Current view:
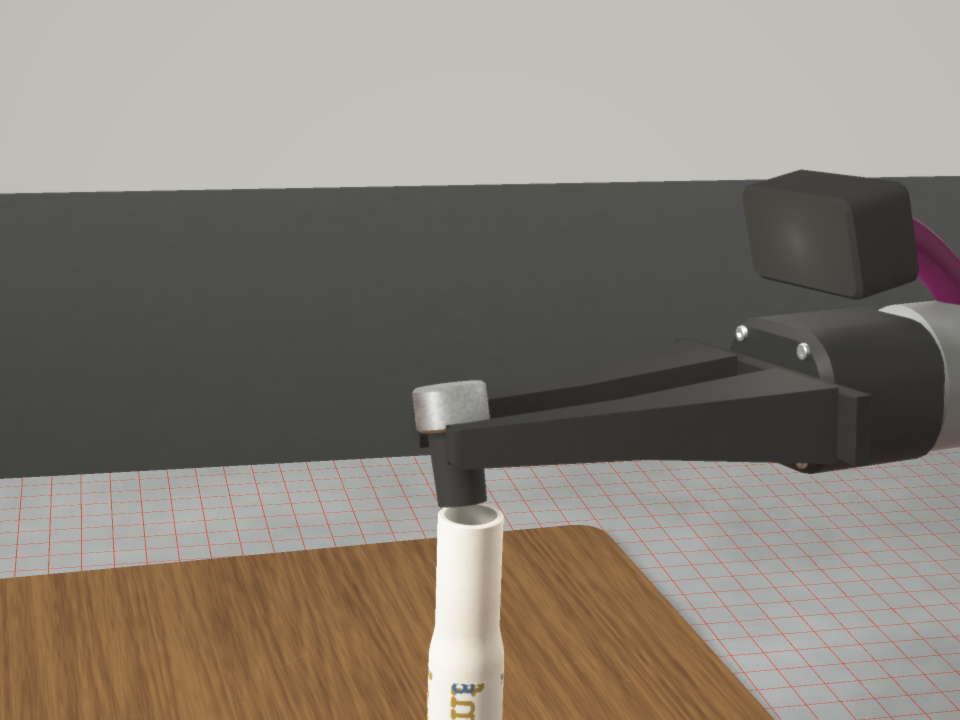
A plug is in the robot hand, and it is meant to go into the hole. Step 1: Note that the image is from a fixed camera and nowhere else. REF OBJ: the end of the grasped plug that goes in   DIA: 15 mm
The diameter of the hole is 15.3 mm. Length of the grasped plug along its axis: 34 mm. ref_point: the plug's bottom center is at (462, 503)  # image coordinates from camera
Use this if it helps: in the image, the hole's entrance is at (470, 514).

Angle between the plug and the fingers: 92°
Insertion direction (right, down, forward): [-0.03, 0.95, 0.31]
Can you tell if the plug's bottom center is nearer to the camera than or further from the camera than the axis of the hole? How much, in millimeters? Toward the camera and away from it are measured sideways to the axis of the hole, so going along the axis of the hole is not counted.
0 mm
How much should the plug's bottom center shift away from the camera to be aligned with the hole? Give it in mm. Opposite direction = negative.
0
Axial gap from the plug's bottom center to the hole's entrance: 3 mm
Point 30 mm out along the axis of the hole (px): (473, 415)
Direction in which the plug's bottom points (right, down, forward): [0.12, 0.99, 0.04]
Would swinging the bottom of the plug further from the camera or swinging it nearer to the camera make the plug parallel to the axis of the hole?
Further
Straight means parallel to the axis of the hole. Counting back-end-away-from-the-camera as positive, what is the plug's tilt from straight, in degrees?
15 degrees
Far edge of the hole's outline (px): (471, 504)
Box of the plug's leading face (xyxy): [438, 499, 487, 507]
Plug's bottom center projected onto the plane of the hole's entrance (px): (462, 513)
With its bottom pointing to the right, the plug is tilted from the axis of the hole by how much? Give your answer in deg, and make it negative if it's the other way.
8
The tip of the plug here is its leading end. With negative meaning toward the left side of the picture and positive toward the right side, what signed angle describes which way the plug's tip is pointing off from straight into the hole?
+8°
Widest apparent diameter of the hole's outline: 54 px
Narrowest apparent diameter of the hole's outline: 21 px
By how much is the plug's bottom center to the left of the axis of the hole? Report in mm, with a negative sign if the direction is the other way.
2
